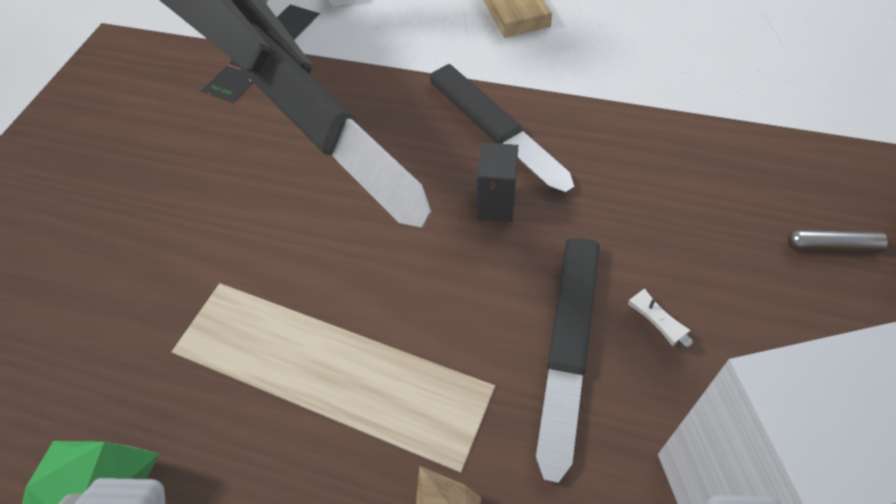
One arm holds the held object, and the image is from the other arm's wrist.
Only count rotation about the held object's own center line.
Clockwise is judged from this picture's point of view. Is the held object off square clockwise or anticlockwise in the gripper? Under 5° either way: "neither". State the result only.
anticlockwise
